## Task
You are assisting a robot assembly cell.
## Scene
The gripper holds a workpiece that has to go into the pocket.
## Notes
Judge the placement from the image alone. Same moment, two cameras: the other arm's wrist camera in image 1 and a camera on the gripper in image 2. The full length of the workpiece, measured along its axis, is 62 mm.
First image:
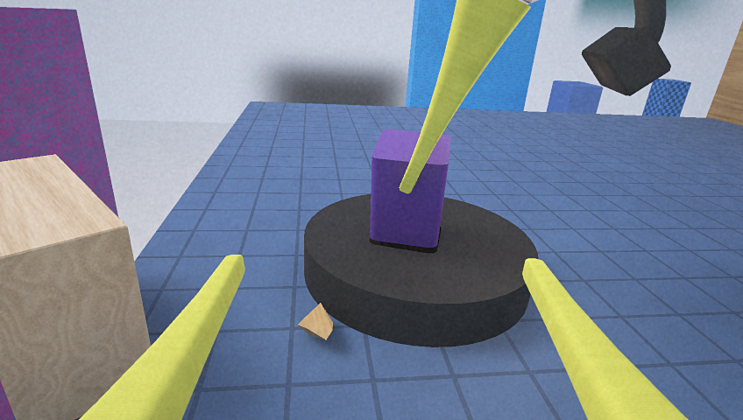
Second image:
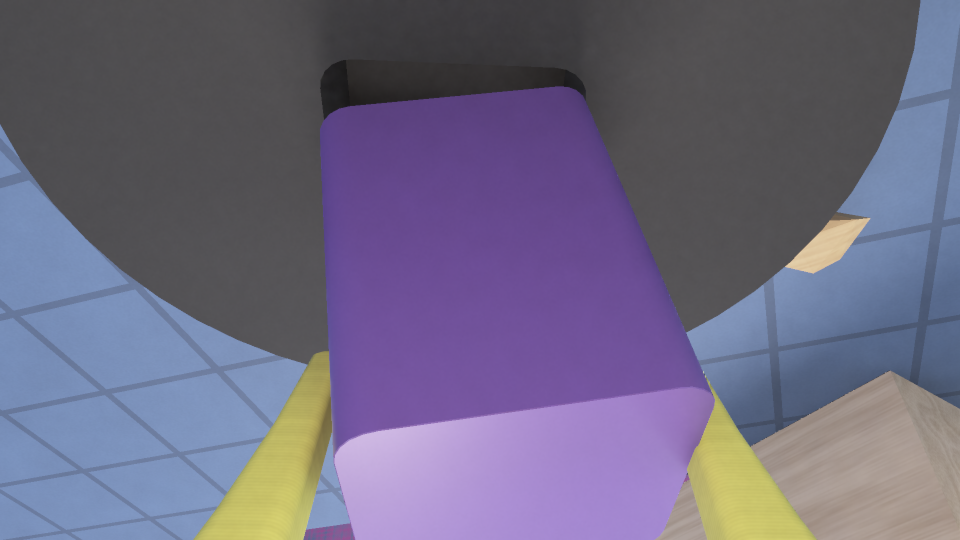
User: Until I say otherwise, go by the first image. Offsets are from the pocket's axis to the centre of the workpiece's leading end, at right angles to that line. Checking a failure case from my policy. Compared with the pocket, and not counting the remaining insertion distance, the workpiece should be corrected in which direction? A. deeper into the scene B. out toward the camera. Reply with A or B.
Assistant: A
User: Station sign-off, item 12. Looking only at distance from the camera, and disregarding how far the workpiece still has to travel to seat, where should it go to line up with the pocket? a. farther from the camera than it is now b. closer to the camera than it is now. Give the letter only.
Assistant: a
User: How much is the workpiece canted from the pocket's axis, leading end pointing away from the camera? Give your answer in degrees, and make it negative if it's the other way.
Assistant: 10
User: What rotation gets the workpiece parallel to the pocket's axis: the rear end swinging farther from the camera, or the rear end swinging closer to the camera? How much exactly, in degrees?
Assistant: 10 degrees farther
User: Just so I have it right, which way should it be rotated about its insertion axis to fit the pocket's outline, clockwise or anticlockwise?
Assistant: Clockwise
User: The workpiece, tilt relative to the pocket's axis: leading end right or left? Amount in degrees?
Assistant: 1 degree right
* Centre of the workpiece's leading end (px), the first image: [406, 224]
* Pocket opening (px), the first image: [406, 233]
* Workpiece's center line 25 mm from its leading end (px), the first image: [409, 195]
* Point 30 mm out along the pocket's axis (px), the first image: [410, 195]
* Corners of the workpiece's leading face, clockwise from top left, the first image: [380, 203], [441, 211], [437, 249], [368, 239]
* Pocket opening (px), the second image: [451, 169]
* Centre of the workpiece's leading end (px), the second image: [457, 199]
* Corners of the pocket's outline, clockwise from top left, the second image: [316, 57], [591, 69], [558, 258], [340, 250]
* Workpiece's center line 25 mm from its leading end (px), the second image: [479, 298]
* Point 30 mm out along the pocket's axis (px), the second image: [446, 283]
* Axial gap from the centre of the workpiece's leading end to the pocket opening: 7.8 mm
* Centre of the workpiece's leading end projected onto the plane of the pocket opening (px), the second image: [458, 172]
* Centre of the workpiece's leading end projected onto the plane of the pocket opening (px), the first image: [405, 234]
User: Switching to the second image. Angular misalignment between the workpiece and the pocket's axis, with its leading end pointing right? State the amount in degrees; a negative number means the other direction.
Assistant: -10
